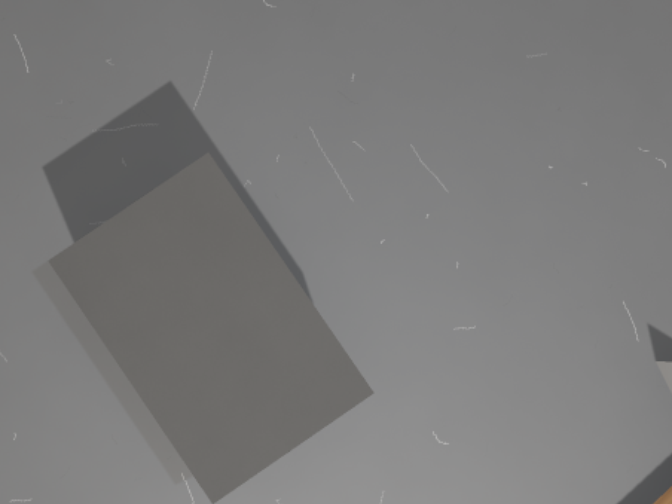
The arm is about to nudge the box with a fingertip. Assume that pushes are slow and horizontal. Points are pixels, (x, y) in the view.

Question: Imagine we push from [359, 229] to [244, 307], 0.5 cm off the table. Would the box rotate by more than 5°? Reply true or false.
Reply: false
